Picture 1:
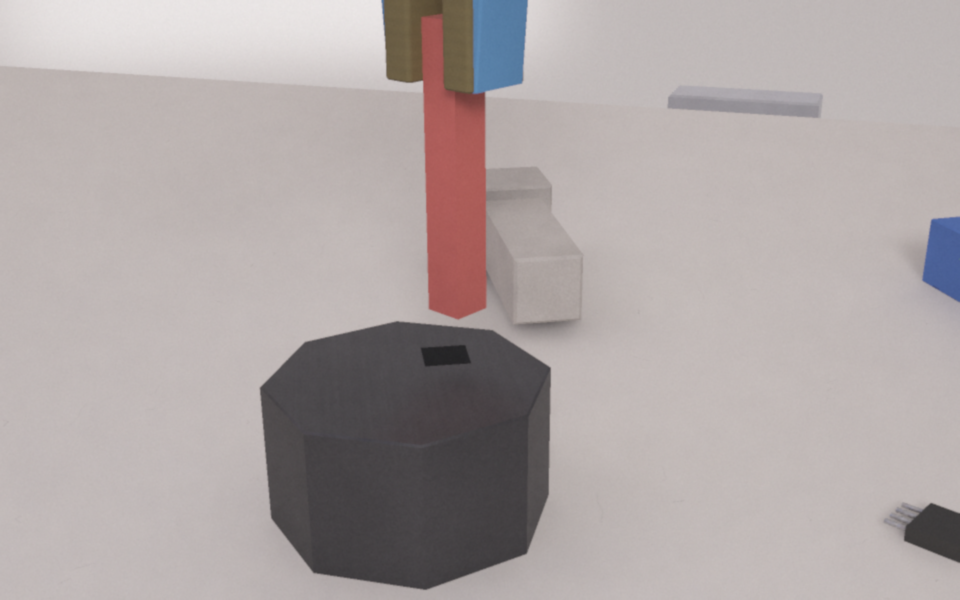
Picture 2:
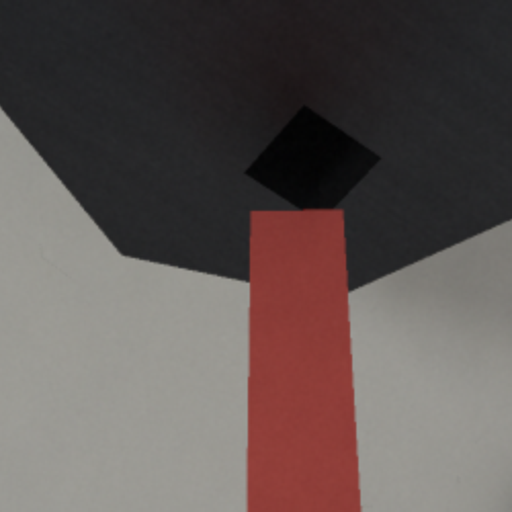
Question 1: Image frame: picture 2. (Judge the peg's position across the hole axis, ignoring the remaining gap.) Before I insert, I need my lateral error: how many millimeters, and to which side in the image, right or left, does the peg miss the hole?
2.1 mm, left
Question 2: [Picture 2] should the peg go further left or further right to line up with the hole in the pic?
further right
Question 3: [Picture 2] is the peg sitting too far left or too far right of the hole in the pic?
too far left
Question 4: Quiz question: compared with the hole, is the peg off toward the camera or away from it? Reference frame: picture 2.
Away from it
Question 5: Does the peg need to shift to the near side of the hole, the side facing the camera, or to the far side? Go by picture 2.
near
